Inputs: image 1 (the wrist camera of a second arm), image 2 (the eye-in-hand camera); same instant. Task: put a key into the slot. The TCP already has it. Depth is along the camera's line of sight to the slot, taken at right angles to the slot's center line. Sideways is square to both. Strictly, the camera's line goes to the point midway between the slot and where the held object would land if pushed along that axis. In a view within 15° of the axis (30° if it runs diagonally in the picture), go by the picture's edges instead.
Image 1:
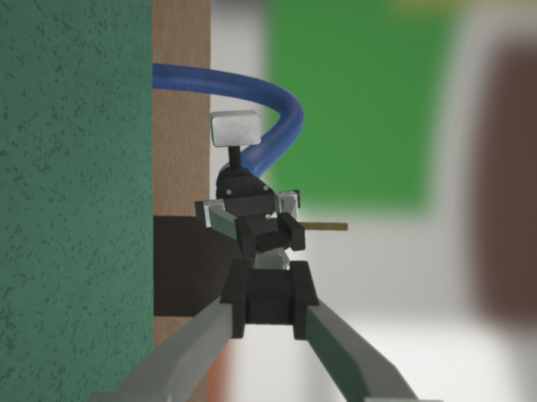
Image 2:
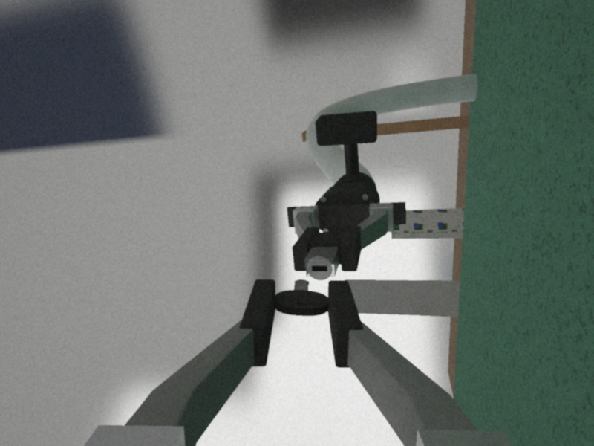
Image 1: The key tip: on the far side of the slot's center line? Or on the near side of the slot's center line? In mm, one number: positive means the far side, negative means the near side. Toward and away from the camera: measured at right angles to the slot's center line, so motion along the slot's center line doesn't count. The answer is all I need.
4.9
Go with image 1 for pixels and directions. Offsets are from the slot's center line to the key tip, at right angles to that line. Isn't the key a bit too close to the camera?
No
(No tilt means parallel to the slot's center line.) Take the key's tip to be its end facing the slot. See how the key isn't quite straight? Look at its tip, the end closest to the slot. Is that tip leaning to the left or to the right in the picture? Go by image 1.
Right
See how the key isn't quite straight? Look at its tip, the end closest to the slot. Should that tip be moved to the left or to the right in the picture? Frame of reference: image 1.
Left
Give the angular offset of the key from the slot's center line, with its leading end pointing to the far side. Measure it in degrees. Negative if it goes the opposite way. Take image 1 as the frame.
8
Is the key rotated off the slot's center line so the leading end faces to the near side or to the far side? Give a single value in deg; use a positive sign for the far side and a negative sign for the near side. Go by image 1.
8
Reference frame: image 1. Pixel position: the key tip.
(285, 266)
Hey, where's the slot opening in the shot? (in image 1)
(270, 263)
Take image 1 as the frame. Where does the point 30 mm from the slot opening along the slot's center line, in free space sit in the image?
(270, 243)
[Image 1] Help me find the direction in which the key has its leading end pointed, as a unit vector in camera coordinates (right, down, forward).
[0.22, 0.33, -0.92]
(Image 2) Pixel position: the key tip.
(302, 281)
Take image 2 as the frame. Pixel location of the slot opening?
(319, 268)
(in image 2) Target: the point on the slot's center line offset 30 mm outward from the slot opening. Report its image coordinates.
(307, 294)
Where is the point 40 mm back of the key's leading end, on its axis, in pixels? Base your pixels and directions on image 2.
(301, 310)
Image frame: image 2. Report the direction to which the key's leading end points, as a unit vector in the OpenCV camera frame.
[0.01, -0.12, 0.99]
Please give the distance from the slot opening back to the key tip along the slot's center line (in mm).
6.4 mm
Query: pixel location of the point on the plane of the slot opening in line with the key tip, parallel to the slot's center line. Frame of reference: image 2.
(304, 276)
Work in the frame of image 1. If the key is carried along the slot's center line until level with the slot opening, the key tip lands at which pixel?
(285, 271)
